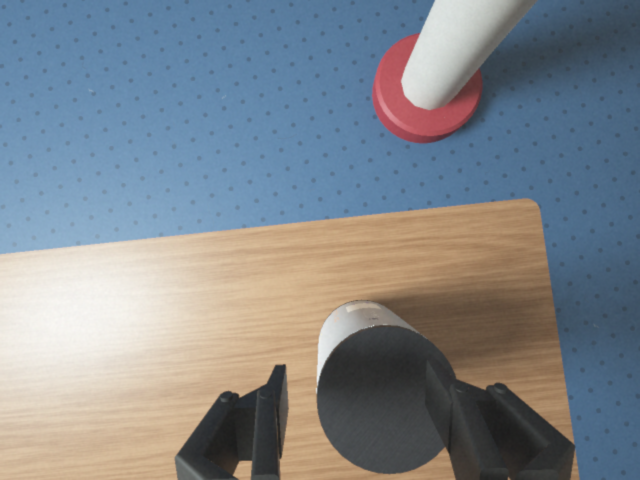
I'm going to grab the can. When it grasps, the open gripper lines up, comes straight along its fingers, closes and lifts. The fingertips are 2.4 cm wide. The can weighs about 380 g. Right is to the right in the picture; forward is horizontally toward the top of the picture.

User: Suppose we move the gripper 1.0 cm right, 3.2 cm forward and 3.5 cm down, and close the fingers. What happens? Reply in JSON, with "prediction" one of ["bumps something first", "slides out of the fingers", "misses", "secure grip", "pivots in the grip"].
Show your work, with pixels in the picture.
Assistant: Open fingertips: [312, 305] and [422, 302]
Their height above the table: 9.2 cm
Way in: clear.
The fingers overlap it by 2.1 cm from their tips.
They meet a corner or a slope.
That's too steep for friction to hold.
Answer: {"prediction": "slides out of the fingers"}

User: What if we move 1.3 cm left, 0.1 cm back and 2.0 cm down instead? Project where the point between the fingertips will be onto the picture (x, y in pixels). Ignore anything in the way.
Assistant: [327, 371]

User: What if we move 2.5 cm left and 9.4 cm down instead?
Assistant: [310, 336]

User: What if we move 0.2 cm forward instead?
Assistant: [356, 380]

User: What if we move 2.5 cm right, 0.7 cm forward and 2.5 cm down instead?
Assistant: [397, 354]

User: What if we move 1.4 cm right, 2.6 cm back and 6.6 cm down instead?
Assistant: [368, 385]

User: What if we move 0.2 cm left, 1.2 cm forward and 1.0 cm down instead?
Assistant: [350, 352]

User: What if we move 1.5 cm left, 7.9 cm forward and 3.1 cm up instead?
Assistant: [324, 204]
